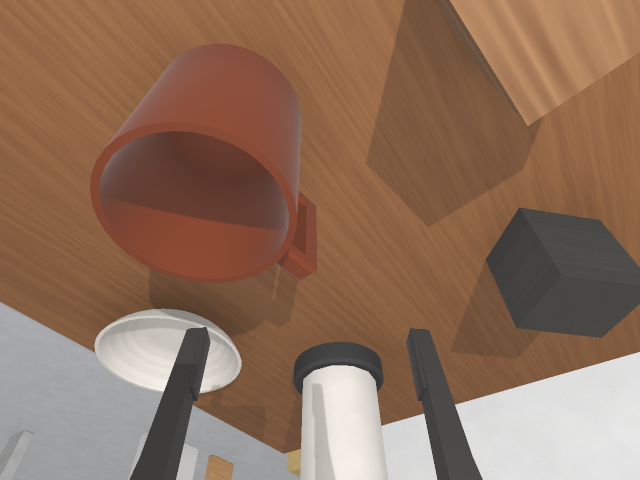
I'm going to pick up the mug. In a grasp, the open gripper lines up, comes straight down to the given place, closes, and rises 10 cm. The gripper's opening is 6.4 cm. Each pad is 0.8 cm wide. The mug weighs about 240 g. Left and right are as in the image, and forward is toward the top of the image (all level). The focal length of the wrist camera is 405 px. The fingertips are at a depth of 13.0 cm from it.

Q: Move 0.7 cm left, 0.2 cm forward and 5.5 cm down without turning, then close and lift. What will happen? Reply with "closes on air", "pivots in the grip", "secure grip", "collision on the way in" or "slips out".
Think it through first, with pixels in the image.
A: Open fingertips: (216, 221) and (369, 222)
Their height above the table: 9.3 cm
Way in: clear.
Between the pads: nothing. They close 0.2 cm short of it.
Answer: closes on air

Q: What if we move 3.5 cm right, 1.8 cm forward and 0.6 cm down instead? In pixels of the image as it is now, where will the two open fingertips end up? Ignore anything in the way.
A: (317, 280) and (526, 282)

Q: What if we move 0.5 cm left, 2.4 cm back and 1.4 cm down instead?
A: (214, 341) and (380, 341)

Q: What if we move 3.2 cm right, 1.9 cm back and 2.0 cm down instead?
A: (309, 320) and (472, 321)
